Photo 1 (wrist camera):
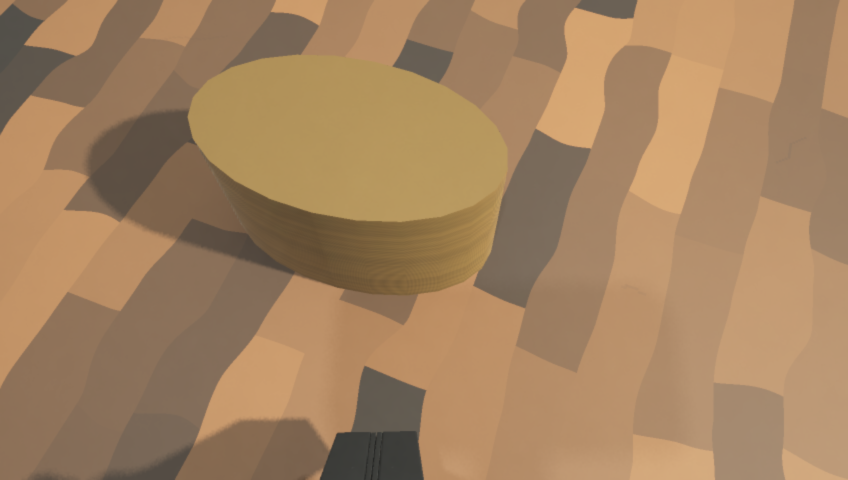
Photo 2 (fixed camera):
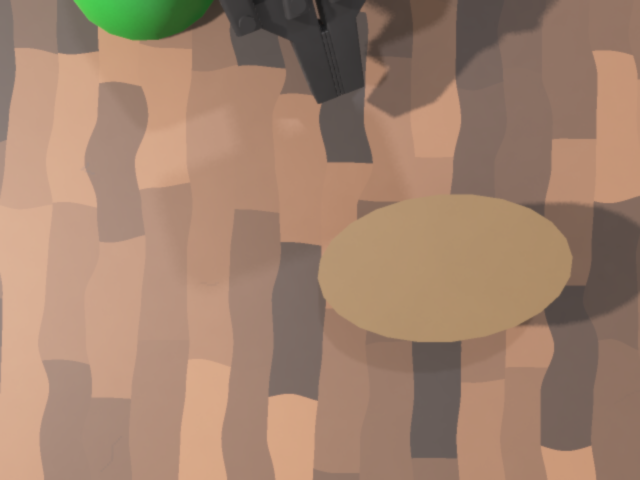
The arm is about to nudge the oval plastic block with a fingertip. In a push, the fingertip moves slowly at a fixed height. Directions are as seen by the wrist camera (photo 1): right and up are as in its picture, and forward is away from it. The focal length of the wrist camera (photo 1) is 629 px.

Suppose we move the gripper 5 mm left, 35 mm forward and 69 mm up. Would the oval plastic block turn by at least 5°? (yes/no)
yes

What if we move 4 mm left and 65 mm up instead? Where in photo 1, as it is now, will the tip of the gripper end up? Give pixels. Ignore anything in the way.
(358, 134)
